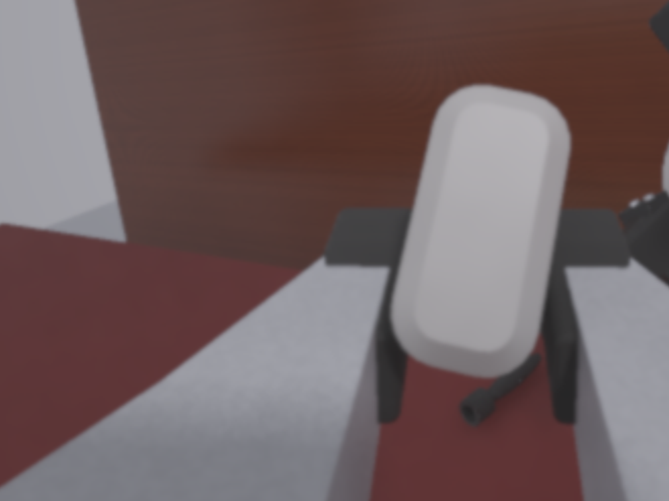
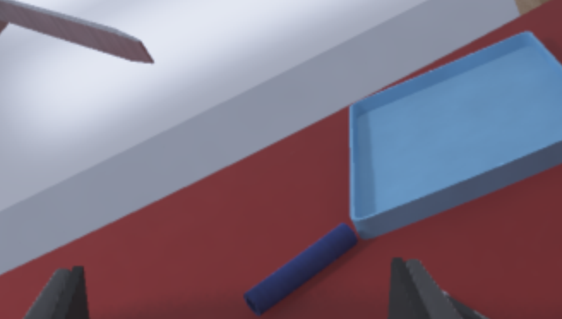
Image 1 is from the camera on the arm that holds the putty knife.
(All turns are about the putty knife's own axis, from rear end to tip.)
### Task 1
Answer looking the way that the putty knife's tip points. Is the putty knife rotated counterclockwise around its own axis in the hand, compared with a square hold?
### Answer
no
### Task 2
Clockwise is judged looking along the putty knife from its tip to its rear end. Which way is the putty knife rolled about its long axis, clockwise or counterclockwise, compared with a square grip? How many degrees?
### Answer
counterclockwise, 12°
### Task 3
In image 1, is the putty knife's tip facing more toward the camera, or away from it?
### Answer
away
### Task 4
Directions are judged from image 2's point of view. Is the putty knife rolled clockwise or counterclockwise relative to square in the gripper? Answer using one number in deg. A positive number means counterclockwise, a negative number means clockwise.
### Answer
12
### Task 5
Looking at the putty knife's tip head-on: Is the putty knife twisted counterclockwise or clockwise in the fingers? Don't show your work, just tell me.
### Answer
counterclockwise
